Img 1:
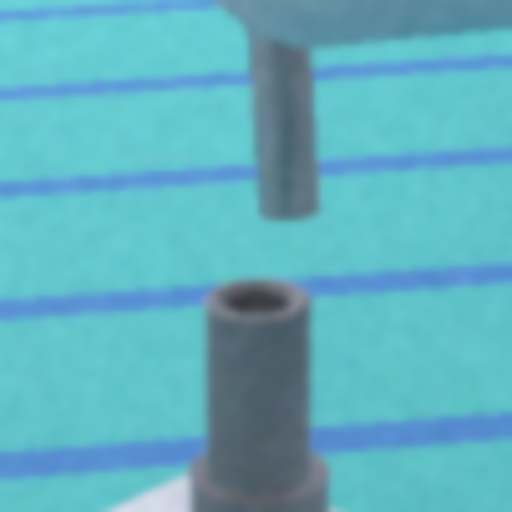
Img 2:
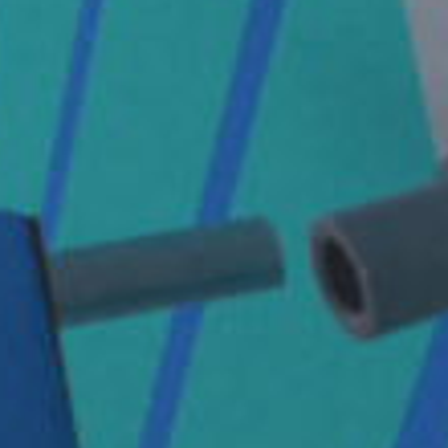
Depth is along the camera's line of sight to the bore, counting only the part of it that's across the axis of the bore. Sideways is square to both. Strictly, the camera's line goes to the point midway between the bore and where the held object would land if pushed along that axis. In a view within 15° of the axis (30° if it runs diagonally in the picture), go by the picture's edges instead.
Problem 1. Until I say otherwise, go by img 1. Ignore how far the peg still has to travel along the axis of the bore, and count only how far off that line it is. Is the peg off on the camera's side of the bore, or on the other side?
the other side
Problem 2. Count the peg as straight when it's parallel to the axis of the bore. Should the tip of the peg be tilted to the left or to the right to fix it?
The tip should be tilted to the left.
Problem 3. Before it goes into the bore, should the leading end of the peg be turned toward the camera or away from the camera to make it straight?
away
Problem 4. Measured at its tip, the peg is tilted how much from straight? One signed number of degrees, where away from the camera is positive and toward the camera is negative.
-6°
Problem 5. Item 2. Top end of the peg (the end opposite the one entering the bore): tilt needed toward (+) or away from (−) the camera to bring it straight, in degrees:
6°
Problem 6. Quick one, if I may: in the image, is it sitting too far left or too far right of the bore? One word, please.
right
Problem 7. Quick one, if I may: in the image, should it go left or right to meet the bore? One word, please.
left
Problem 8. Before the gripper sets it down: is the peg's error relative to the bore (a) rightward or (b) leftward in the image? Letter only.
a
